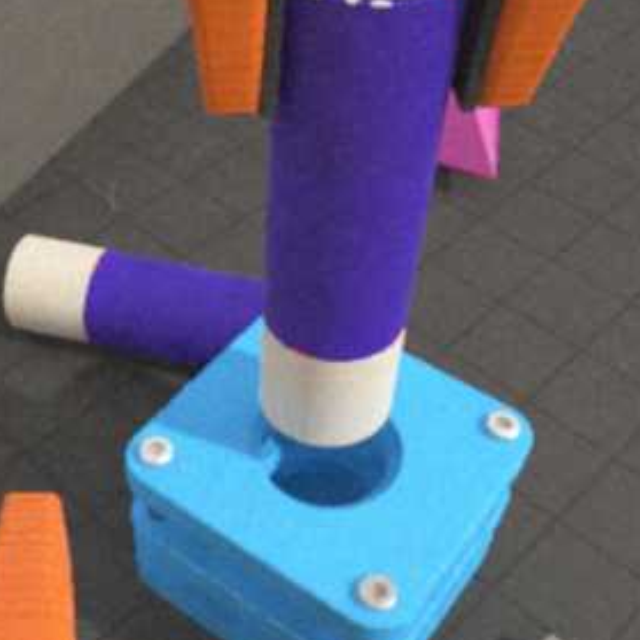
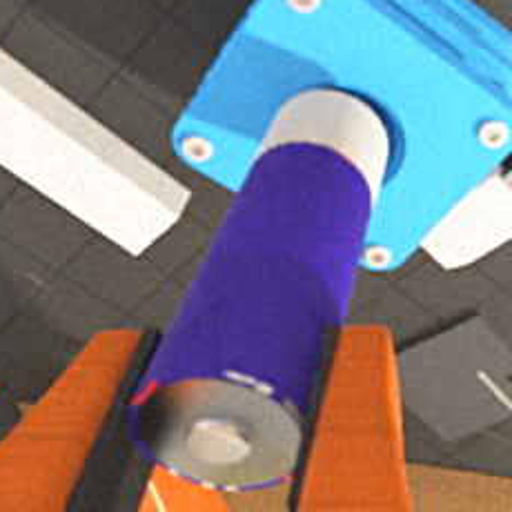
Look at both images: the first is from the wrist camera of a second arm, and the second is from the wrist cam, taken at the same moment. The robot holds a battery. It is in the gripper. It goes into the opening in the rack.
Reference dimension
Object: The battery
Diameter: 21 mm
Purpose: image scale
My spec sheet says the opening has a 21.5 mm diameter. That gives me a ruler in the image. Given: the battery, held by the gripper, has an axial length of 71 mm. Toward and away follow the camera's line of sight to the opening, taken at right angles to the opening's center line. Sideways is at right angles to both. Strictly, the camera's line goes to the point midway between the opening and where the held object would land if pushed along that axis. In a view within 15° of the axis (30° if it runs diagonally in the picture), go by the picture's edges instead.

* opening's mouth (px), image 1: [324, 445]
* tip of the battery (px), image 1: [324, 397]
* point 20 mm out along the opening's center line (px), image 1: [337, 363]
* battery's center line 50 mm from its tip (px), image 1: [355, 122]
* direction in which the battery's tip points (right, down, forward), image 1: [0.02, 0.66, 0.75]
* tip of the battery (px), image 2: [330, 141]
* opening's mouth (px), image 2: [340, 141]
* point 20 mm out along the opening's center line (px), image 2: [322, 201]
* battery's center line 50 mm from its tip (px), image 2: [263, 322]
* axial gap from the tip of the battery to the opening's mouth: 7.0 mm
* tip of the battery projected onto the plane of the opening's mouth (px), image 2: [336, 122]
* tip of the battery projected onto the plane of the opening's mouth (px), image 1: [320, 424]
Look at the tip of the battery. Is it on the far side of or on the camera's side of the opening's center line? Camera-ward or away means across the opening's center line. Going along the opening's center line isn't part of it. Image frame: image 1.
far side
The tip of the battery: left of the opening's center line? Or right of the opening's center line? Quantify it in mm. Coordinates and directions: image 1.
left, 1.2 mm
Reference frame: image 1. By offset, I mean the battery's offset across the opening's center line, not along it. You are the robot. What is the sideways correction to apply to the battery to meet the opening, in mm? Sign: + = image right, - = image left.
+1.2 mm
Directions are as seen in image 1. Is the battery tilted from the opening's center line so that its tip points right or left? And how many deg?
right, 1°
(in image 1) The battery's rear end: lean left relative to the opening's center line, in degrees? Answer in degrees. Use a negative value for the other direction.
1
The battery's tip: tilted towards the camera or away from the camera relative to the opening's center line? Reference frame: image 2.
away
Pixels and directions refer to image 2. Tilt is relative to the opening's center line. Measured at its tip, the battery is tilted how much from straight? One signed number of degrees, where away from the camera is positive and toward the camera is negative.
+2°
